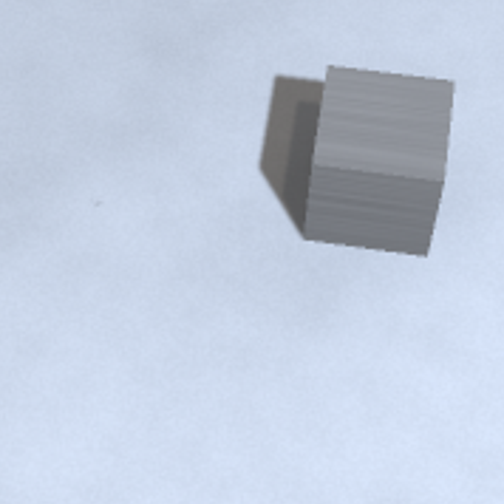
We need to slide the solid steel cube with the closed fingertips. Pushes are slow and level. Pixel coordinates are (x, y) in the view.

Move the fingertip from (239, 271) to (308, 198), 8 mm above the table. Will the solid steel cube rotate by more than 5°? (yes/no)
yes
